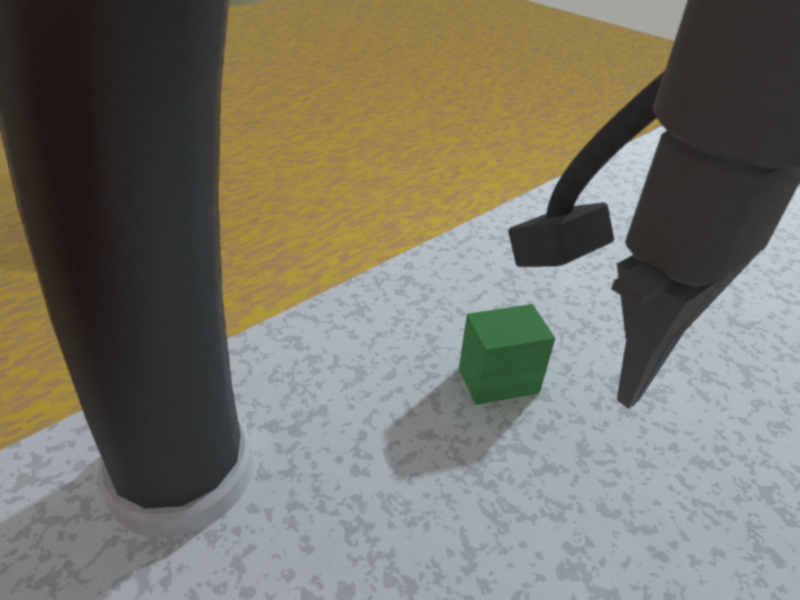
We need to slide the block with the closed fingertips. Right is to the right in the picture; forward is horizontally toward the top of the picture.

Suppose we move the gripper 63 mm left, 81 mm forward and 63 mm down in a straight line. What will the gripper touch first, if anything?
The block
